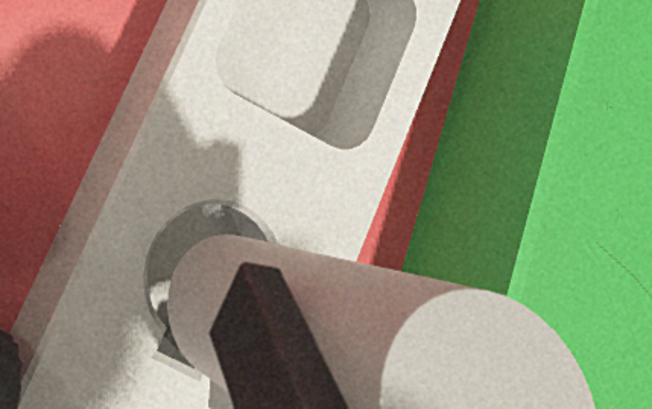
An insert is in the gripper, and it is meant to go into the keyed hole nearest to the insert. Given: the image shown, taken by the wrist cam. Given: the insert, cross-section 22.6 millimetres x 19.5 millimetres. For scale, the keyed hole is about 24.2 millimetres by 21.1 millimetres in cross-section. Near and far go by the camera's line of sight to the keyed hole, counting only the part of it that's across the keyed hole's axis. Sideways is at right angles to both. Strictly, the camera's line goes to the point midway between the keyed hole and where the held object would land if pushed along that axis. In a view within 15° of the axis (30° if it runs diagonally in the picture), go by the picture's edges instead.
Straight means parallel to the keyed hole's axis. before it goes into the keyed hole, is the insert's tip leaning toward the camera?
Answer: no

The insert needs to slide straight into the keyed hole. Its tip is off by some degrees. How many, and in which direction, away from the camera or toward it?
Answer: 8 degrees, away from the camera.

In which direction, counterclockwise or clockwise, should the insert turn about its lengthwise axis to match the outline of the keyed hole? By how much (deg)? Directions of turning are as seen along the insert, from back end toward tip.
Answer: 15 degrees clockwise

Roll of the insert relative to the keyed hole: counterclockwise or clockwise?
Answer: counterclockwise

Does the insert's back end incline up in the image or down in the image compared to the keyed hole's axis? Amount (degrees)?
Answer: 8 degrees up

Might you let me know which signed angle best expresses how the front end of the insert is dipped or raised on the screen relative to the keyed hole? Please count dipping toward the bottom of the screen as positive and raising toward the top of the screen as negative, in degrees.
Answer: +8°
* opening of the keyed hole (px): [215, 276]
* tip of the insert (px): [232, 307]
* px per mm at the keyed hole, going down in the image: 6.6
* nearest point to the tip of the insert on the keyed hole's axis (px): [237, 294]
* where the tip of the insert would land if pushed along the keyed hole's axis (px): [210, 289]
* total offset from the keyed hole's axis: 2 mm
